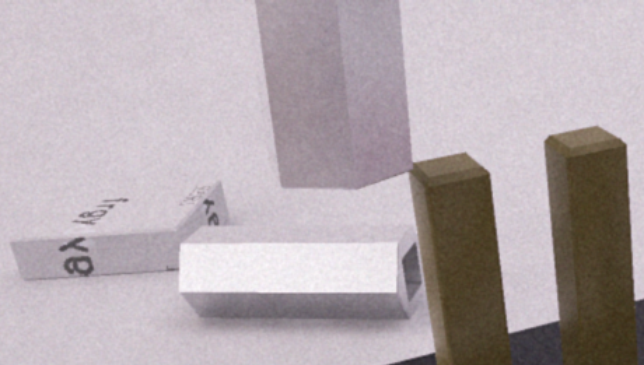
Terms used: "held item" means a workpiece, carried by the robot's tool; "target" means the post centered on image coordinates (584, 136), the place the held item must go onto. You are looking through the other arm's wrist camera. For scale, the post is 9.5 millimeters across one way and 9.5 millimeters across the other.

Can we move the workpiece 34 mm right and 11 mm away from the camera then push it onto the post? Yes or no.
No. Swing the workpiece's top 4° left, pivoting on its leading end. Then make that move, and push it straight on.
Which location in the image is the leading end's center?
(340, 169)
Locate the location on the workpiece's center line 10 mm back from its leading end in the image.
(332, 93)
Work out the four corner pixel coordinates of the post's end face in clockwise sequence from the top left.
(548, 134), (597, 124), (620, 137), (569, 148)
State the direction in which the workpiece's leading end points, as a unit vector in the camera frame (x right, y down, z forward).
[0.03, 0.90, 0.44]
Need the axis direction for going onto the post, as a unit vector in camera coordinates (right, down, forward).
[0.09, 0.88, 0.46]
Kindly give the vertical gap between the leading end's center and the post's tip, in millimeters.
3
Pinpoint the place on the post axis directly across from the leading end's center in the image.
(582, 117)
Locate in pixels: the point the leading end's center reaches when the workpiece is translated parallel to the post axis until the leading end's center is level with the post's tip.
(344, 189)
